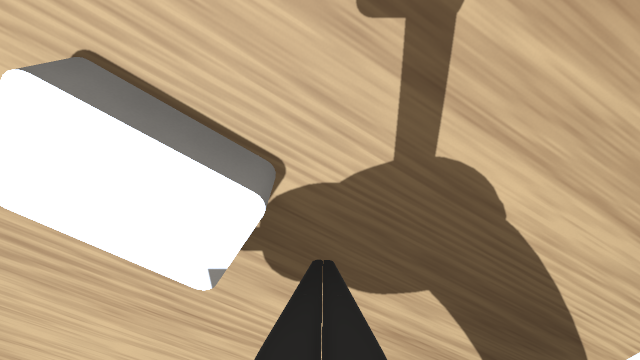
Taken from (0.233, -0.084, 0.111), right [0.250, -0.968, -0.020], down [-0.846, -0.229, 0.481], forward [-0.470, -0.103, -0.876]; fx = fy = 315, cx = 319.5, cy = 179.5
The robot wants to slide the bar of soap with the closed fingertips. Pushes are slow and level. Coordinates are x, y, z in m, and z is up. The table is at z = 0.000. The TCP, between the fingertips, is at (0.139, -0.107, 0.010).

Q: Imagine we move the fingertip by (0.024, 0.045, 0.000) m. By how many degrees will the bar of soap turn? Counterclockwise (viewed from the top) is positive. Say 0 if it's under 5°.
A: 8

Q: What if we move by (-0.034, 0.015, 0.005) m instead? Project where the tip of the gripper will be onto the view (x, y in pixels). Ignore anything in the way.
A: (272, 318)
